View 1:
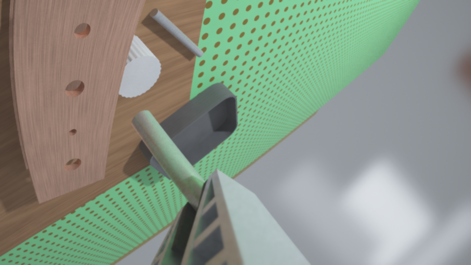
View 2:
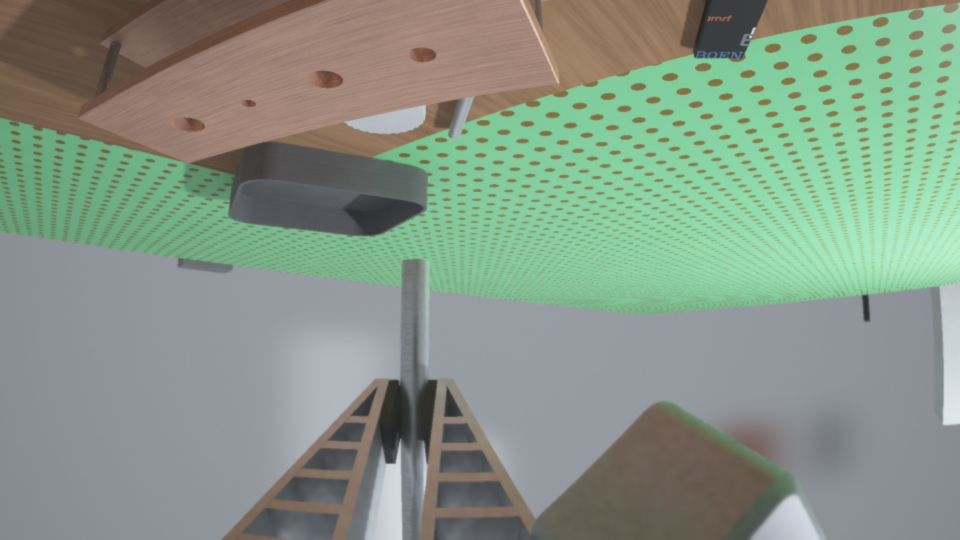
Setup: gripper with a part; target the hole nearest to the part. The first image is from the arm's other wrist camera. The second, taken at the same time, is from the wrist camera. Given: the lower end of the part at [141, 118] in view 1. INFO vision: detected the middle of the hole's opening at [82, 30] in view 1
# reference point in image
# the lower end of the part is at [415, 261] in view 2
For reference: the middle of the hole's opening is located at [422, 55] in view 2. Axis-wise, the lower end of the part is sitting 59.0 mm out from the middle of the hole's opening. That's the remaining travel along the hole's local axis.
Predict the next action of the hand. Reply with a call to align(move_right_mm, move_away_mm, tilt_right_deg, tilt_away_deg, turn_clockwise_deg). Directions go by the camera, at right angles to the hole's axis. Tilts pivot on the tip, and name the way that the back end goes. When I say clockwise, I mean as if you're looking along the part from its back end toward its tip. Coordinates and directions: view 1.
align(-0.4, 0.2, 0, 0, 0)
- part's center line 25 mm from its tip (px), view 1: [188, 181]
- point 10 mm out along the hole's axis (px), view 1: [88, 41]
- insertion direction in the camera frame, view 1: [-0.65, -0.70, 0.30]
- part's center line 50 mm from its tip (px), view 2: [414, 464]
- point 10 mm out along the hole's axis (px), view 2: [420, 85]
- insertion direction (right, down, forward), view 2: [0.00, -0.99, 0.16]
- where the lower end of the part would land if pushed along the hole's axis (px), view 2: [423, 55]
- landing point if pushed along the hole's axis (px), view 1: [83, 30]
